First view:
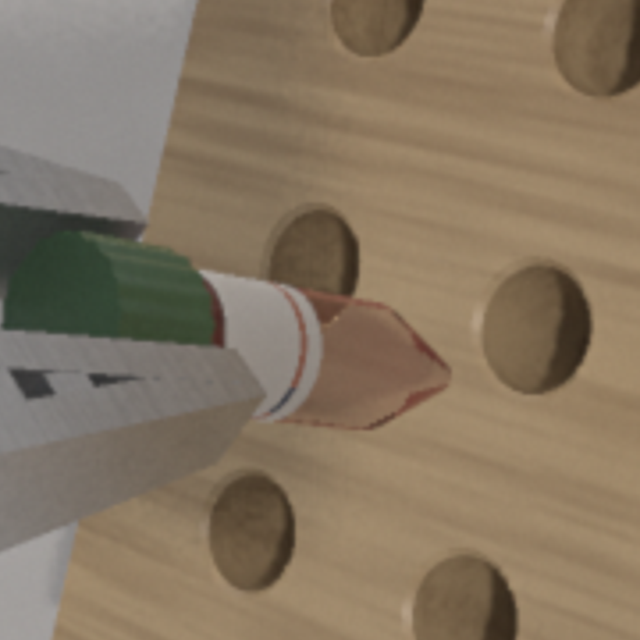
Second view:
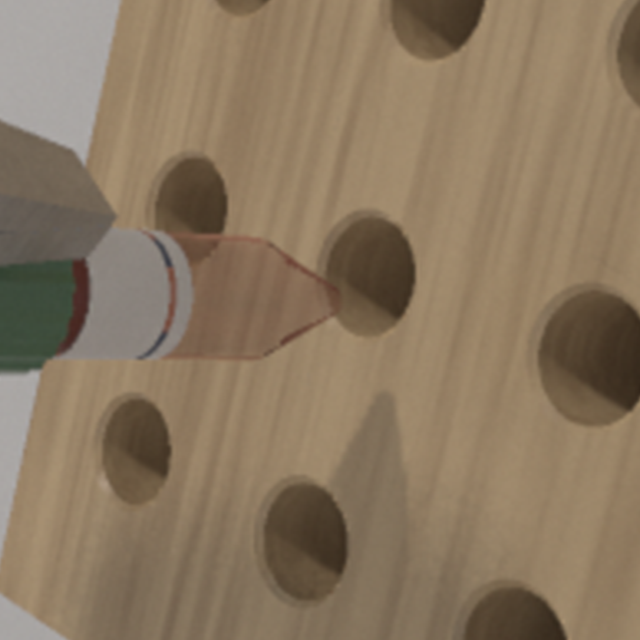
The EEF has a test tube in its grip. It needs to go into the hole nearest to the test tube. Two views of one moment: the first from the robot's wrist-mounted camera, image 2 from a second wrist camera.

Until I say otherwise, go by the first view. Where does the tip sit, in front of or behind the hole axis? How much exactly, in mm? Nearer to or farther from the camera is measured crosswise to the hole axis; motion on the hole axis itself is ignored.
behind, 1.7 mm

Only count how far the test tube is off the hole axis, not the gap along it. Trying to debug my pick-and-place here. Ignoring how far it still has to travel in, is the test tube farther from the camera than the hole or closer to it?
Farther

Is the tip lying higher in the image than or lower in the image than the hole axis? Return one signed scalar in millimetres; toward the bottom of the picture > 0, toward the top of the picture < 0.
4.2

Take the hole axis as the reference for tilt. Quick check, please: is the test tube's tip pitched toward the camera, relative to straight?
Yes

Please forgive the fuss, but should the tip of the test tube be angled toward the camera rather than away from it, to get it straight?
No
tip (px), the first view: [439, 376]
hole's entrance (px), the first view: [530, 329]
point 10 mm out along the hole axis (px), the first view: [445, 315]
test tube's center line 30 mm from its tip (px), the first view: [123, 331]
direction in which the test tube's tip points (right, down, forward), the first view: [0.75, 0.11, 0.66]
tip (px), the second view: [331, 301]
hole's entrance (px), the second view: [364, 276]
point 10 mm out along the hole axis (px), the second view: [269, 268]
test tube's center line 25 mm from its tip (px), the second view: [57, 292]
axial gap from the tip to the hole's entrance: 7.5 mm
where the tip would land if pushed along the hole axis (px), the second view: [401, 307]
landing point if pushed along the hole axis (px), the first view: [502, 384]

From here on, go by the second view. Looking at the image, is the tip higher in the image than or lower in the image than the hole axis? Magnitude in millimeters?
lower, 2.1 mm

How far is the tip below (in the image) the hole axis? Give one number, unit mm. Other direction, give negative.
2.1
